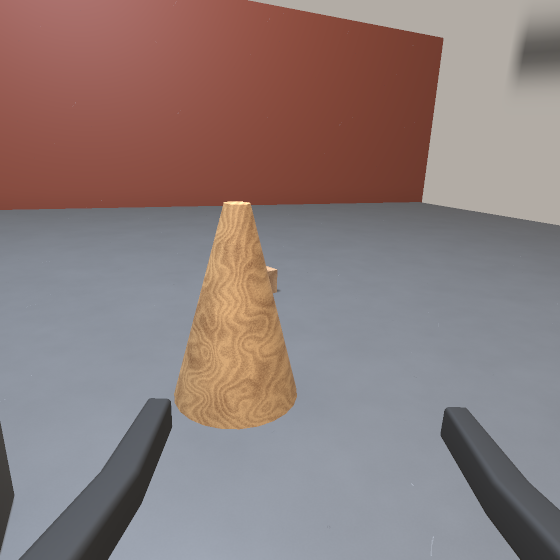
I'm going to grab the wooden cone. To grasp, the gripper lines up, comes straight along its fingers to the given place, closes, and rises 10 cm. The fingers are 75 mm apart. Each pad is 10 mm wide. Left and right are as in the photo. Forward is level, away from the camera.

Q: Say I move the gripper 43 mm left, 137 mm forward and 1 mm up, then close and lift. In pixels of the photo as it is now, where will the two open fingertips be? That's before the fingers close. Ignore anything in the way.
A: [156, 270] and [283, 274]

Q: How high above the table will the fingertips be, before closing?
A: 81 mm

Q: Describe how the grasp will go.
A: It's held firmly, and lifts cleanly.

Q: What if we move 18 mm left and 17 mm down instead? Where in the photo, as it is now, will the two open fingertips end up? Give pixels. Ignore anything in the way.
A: [112, 462] and [373, 469]

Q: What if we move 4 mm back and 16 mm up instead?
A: [164, 370] and [456, 379]

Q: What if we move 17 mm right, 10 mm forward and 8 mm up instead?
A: [235, 371] and [489, 379]

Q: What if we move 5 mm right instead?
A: [191, 415] and [461, 422]

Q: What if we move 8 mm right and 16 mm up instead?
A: [199, 361] and [481, 370]
